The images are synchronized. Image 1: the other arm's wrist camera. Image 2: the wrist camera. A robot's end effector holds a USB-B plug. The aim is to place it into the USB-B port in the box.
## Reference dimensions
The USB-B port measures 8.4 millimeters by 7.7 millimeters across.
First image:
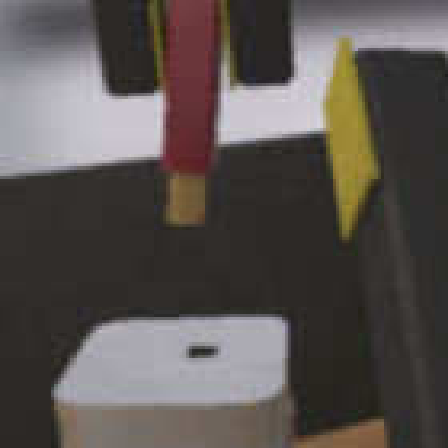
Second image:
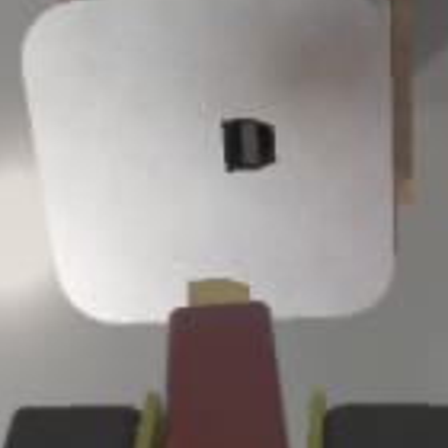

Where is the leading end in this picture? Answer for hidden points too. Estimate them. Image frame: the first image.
[186, 219]
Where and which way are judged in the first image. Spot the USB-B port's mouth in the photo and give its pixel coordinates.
[202, 351]
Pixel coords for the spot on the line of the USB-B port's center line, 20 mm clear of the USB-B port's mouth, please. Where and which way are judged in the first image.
[196, 277]
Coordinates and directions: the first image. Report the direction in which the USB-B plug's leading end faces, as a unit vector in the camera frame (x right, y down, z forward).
[-0.05, 0.99, 0.15]
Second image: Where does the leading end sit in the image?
[220, 306]
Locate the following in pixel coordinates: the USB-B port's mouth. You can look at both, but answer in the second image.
[249, 145]
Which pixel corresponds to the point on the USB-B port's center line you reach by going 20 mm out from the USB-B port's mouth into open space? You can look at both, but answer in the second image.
[232, 196]
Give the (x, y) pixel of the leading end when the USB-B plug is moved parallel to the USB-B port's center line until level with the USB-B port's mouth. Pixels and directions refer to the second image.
[252, 191]
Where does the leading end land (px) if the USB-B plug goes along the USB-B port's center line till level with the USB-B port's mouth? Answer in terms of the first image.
[198, 364]
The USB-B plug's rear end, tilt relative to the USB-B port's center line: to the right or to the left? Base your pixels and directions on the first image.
Right
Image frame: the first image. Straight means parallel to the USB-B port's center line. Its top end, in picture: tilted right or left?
right
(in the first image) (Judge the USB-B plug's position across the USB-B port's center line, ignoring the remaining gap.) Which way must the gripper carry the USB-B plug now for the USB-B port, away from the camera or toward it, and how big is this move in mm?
Away from the camera, 7.4 mm.
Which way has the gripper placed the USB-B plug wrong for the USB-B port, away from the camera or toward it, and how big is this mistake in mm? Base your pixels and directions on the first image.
Toward the camera, 7.4 mm.
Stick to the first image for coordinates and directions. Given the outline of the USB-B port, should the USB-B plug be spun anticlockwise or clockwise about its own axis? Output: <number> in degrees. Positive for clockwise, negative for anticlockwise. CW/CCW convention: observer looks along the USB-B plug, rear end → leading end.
-1.4
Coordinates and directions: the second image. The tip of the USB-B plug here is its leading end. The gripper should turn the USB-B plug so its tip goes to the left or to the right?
So the tip goes to the right.
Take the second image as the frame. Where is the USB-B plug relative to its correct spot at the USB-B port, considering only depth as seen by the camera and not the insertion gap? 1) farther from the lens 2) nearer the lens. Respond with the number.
1
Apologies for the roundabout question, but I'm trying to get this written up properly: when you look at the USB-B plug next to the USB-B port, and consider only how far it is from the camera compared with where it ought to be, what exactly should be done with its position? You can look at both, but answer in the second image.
Move it closer to the camera
